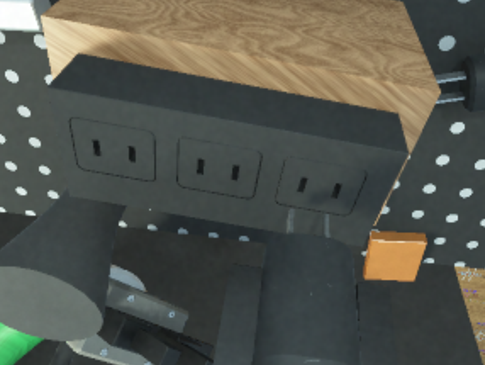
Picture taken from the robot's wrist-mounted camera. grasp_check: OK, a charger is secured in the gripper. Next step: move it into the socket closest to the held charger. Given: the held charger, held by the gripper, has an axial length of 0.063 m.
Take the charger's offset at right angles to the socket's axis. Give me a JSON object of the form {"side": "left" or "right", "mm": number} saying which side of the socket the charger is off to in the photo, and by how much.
{"side": "left", "mm": 4}
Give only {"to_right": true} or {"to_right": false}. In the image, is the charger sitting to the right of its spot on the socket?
{"to_right": false}
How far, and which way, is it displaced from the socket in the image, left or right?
4 mm left
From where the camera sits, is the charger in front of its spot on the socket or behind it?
behind
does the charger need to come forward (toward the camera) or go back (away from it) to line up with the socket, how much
forward, 8 mm
